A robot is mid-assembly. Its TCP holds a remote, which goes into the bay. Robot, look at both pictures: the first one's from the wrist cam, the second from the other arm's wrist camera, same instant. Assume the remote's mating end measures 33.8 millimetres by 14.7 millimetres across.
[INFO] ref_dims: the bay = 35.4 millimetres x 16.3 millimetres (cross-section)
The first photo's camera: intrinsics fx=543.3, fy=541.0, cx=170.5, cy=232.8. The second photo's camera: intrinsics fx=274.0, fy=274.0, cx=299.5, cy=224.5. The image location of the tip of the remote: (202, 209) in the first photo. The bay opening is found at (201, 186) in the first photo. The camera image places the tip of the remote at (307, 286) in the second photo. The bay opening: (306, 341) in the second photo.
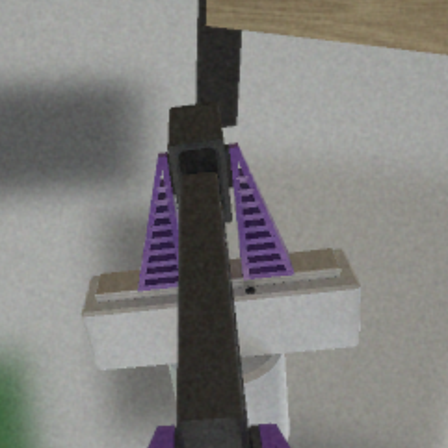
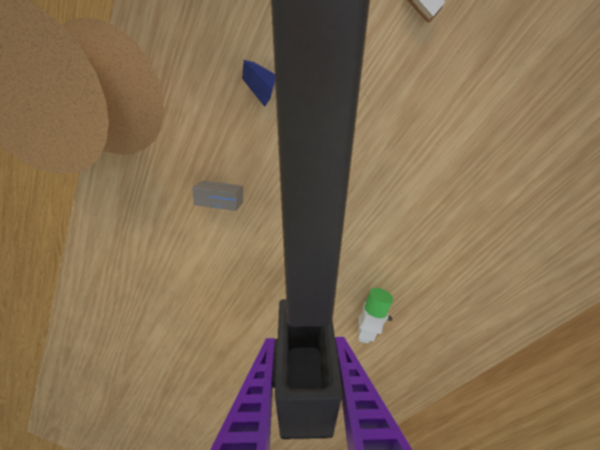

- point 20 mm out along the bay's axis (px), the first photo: (203, 210)
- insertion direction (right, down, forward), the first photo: [0.01, -0.58, 0.82]
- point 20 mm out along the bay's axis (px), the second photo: (307, 311)
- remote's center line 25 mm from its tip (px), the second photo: (309, 233)
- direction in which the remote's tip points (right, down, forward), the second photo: [0.00, 0.80, 0.60]
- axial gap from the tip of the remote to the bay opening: 27.2 mm
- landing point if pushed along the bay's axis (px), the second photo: (306, 329)
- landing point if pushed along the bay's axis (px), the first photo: (200, 175)
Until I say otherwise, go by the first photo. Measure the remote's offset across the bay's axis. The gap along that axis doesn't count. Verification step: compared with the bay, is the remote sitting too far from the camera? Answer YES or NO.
NO
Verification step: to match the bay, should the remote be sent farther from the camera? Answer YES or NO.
YES
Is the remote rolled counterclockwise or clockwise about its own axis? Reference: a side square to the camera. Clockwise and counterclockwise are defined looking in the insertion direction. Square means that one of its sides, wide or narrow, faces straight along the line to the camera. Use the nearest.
counterclockwise
